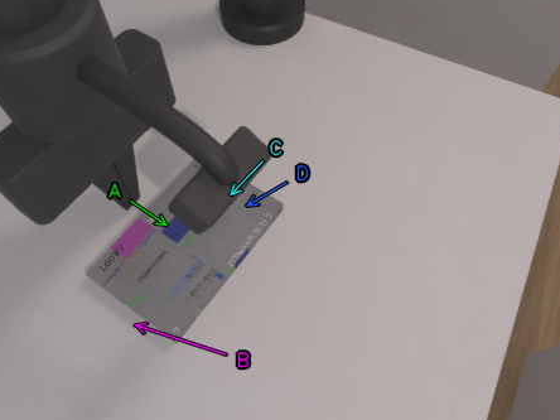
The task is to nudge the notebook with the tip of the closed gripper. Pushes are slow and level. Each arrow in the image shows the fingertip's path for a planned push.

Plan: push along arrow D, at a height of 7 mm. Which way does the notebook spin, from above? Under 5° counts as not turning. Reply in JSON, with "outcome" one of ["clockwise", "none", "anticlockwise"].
{"outcome": "none"}
